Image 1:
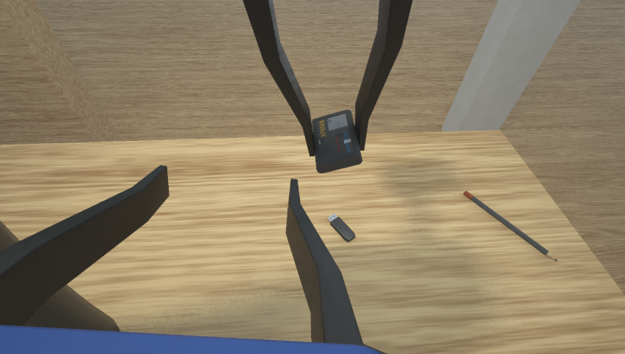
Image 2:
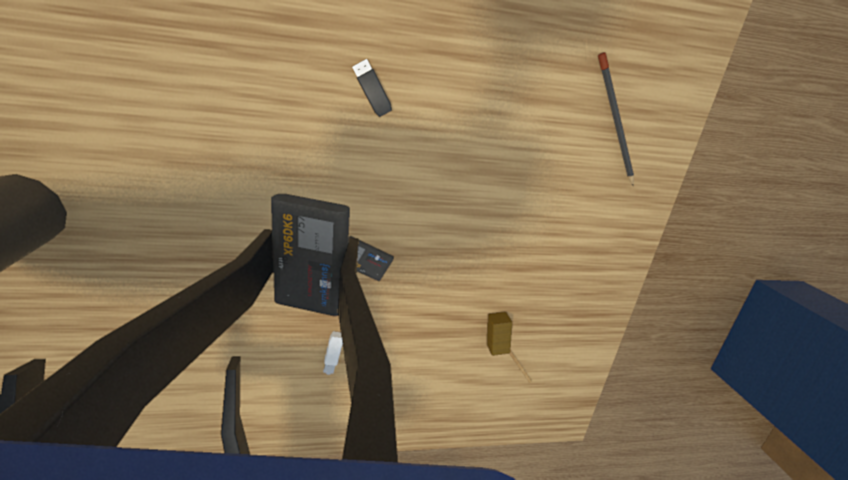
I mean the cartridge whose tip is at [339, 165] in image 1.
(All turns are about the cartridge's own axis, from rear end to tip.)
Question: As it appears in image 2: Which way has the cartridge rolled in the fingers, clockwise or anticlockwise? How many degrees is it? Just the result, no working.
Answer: Clockwise, 12°
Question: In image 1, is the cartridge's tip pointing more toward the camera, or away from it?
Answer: Toward
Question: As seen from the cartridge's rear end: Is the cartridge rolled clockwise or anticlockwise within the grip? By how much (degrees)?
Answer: Clockwise, 12°
